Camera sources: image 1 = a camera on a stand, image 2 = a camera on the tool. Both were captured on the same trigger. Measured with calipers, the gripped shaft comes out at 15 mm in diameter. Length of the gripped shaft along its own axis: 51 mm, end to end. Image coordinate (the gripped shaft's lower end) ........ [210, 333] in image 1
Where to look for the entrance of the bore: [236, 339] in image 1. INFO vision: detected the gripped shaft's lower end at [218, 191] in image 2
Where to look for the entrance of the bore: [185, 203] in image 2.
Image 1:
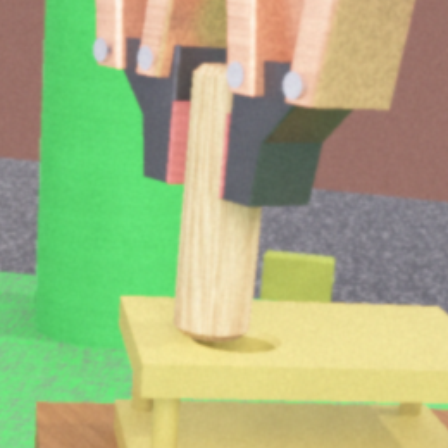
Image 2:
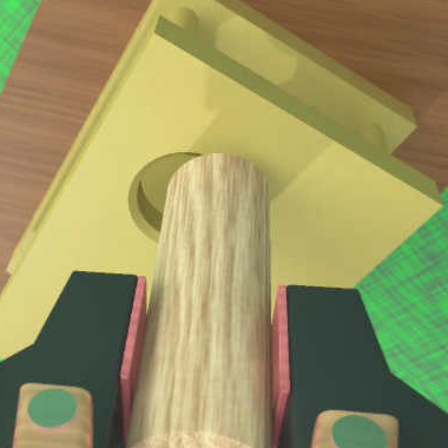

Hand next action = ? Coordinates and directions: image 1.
Move the gripped shaft 5.1 mm right and 1.9 mm to the near side. Then slide it straight in.
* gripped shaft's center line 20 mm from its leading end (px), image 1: [219, 233]
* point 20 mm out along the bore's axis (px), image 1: [244, 239]
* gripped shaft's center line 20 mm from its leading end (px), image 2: [211, 280]
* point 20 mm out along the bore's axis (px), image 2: [173, 288]
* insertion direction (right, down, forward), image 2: [0.16, -0.69, 0.71]
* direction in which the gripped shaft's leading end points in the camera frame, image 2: [0.15, -0.70, 0.69]
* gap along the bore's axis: 0.3 mm
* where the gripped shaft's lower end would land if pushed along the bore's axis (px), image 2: [218, 190]
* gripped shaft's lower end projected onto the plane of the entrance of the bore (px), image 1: [210, 335]
